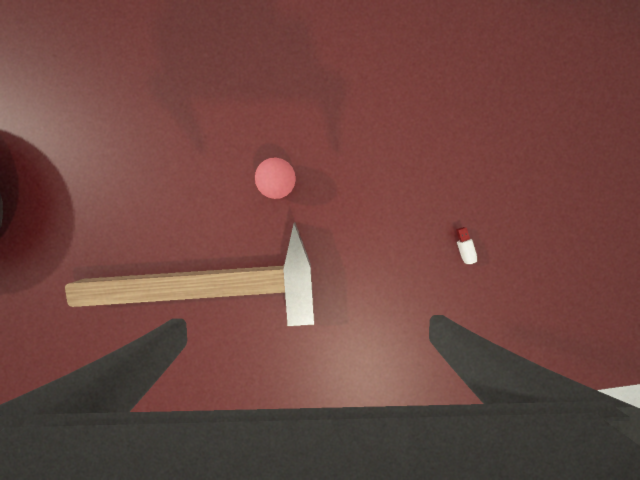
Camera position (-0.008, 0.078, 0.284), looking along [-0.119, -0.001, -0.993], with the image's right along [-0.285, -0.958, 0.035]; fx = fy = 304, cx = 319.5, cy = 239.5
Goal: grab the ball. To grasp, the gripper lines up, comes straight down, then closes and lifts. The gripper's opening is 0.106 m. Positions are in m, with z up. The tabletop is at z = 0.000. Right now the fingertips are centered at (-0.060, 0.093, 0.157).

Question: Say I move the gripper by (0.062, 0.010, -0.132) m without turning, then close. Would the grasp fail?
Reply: Yes.
